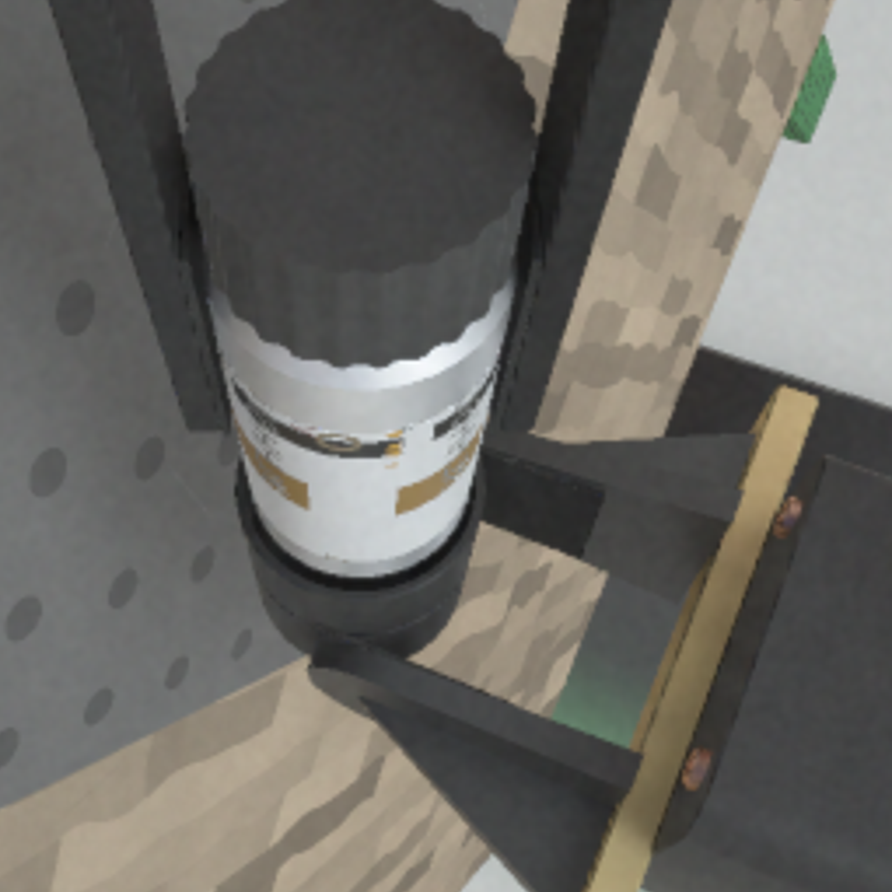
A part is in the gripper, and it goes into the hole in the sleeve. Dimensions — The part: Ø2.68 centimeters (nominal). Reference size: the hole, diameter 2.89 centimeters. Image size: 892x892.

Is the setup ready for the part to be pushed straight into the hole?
Yes. It's lined up and straight, so guide it straight in.

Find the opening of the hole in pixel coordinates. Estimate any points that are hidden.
(360, 482)

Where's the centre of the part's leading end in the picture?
(360, 481)

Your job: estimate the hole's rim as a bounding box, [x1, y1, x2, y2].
[244, 380, 476, 591]

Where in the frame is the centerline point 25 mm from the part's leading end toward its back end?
(360, 375)

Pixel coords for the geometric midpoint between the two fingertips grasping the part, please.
(360, 387)

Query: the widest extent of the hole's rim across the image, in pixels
231 px

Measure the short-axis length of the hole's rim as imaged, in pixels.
210 px

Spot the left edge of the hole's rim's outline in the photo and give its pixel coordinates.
(244, 482)

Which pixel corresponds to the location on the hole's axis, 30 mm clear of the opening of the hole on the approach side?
(360, 349)

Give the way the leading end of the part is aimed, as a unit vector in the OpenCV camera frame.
[0.00, 0.29, 0.96]

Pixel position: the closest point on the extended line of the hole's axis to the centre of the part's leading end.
(360, 481)

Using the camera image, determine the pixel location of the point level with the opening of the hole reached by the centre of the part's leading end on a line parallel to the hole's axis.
(360, 482)

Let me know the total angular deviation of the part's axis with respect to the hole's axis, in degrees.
0.0°
